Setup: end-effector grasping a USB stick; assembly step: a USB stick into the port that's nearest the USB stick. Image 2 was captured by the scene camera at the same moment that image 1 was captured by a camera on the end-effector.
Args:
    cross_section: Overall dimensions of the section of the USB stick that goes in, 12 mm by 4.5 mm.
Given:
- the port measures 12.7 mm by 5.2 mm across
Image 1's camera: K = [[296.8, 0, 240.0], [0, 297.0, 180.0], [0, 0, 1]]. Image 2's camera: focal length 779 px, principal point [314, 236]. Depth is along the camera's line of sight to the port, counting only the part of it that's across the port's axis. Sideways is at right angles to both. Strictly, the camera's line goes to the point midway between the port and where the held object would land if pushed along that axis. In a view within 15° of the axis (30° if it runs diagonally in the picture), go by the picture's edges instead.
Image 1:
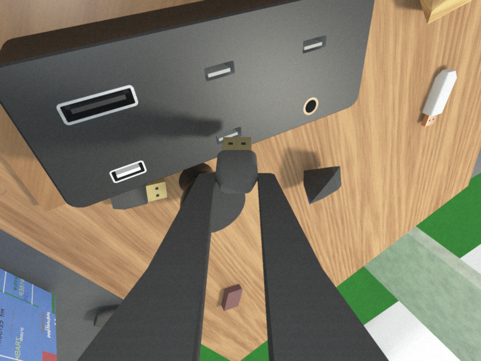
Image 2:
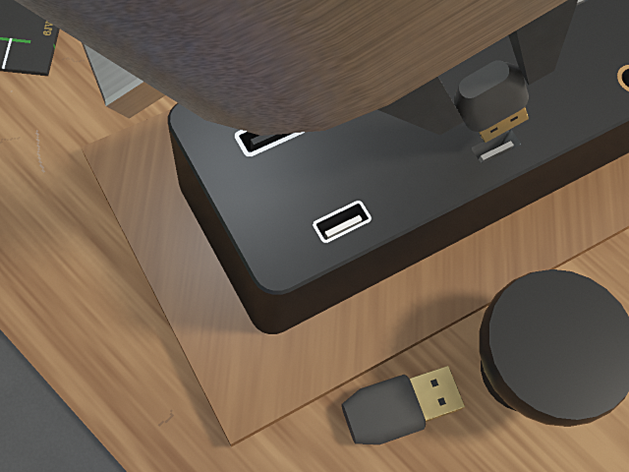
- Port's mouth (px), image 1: [229, 135]
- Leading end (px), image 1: [237, 141]
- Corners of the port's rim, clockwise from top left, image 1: [215, 135], [240, 126], [241, 136], [217, 145]
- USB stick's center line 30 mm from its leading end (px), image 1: [236, 185]
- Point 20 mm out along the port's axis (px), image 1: [250, 156]
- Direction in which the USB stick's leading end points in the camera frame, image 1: [0.00, -0.62, 0.78]
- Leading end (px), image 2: [502, 123]
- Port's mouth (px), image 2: [496, 146]
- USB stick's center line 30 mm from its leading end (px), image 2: [484, 81]
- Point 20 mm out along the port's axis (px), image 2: [521, 104]
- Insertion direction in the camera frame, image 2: [-0.08, 0.38, 0.92]
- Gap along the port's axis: 8.8 mm
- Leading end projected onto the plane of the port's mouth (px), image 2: [492, 141]
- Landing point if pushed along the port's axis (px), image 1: [228, 132]
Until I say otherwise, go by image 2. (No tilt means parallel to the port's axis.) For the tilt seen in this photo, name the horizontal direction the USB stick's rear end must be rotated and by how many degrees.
Right, 14.7°
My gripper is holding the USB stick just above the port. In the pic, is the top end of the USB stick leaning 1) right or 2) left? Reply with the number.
2
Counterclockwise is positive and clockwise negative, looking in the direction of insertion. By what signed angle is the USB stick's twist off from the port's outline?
-5.9°
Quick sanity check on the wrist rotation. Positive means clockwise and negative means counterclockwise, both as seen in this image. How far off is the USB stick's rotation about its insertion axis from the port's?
5.9°
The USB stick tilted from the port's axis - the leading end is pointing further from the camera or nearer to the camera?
Further
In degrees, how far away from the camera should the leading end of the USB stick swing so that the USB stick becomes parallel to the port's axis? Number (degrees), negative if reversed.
-23.7
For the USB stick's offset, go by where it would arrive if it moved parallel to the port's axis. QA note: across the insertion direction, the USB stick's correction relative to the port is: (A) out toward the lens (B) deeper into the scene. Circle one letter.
A
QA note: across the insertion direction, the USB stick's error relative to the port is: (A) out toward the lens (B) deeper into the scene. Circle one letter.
B
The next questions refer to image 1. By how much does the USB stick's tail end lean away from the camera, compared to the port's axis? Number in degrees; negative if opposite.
-17.1
